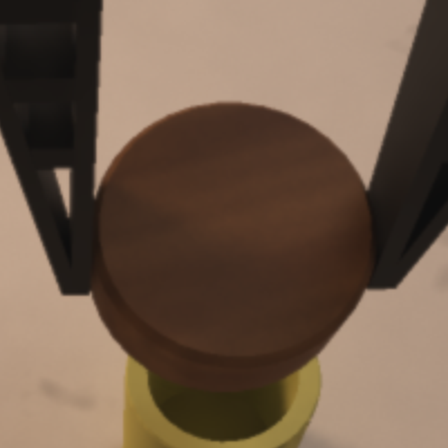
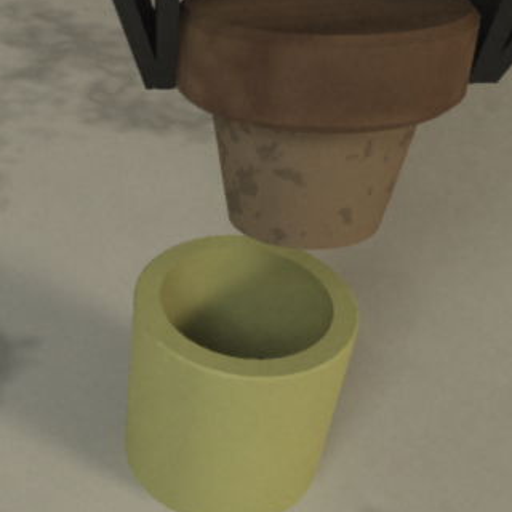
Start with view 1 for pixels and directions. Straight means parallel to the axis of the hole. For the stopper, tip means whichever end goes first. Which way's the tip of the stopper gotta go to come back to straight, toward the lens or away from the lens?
Toward
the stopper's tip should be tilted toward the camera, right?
yes
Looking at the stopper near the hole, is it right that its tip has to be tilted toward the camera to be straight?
Yes
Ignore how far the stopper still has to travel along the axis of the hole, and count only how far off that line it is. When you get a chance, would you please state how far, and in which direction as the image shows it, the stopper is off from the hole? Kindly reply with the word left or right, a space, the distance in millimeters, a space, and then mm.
left 5.2 mm
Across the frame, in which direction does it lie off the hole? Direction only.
left
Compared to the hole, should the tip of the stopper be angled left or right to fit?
Right.
